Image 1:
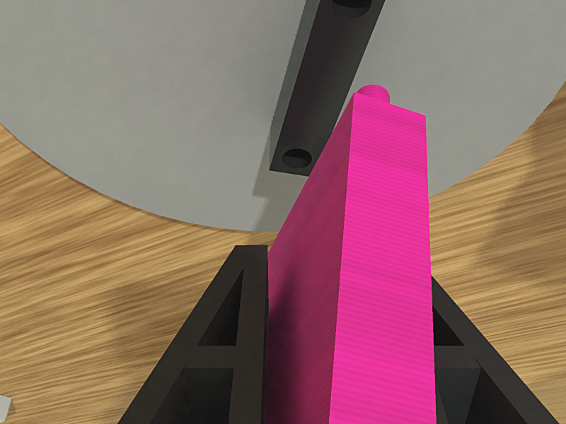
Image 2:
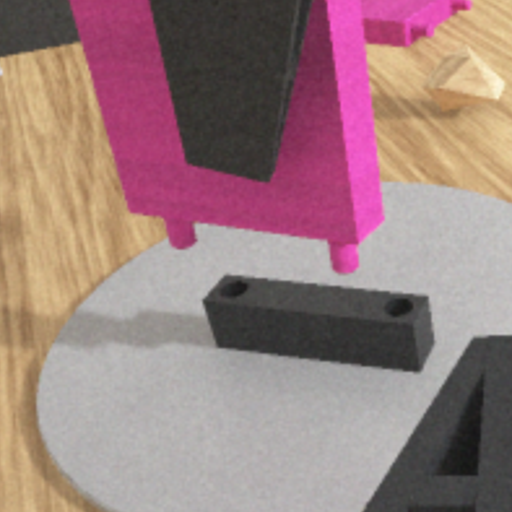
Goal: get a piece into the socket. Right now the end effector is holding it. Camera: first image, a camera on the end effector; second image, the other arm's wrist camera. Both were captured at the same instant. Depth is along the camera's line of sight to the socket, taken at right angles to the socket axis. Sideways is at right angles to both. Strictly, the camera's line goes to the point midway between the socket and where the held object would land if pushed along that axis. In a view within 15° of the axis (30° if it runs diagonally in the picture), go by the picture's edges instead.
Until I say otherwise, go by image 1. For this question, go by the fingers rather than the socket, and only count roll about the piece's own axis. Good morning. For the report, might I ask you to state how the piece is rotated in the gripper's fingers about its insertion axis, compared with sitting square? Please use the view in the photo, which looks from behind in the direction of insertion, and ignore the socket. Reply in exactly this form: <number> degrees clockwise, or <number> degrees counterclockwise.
17 degrees clockwise
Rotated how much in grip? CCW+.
-17°
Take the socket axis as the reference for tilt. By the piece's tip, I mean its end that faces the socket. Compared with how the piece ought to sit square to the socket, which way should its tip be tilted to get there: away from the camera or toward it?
Toward it
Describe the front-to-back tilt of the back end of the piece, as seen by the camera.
Leaning toward the camera
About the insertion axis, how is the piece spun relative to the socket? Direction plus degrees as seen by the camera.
CW 5°
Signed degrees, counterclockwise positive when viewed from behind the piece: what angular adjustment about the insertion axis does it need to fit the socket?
+5
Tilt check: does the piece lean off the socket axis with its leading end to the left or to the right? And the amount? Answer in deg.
6° right
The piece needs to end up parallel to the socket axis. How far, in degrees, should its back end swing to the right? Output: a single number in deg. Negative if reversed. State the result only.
+6
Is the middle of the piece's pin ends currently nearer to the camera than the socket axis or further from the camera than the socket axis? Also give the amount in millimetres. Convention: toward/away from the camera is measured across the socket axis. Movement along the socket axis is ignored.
8 mm further
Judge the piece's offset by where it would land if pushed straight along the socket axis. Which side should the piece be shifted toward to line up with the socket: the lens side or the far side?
the lens side
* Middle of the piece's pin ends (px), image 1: (329, 170)
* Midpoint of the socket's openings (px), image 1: (320, 91)
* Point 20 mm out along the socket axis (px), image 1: (322, 173)
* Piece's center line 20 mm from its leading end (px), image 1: (320, 260)
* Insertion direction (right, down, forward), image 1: [0.02, -0.80, 0.60]
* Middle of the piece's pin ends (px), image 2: (262, 256)
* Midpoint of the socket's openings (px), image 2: (314, 298)
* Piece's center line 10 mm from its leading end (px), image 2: (254, 212)
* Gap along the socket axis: 12 mm
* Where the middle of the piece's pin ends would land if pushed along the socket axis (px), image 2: (275, 304)
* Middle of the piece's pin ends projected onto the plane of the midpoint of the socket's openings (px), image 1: (328, 122)
